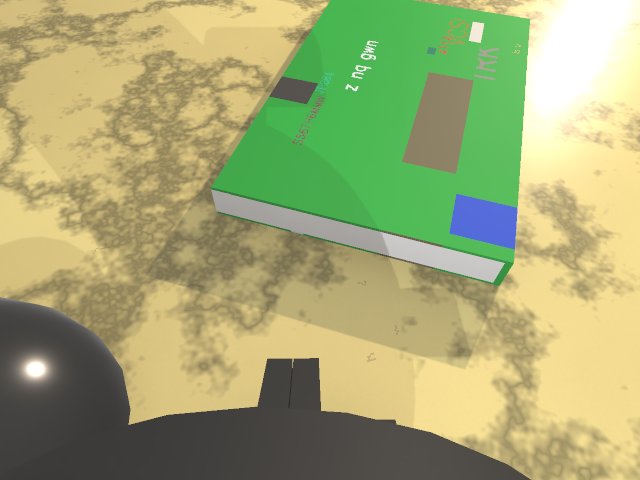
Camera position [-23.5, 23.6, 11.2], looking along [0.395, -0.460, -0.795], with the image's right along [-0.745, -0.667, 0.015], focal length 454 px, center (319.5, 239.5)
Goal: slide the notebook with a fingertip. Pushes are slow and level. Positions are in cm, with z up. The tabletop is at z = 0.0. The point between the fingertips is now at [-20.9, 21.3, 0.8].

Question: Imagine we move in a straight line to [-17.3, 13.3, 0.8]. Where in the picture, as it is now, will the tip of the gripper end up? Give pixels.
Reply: [381, 152]

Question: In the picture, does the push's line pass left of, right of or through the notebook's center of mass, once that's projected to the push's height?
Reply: Through it

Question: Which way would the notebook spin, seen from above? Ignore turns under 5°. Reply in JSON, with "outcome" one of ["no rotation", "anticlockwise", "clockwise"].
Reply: {"outcome": "no rotation"}
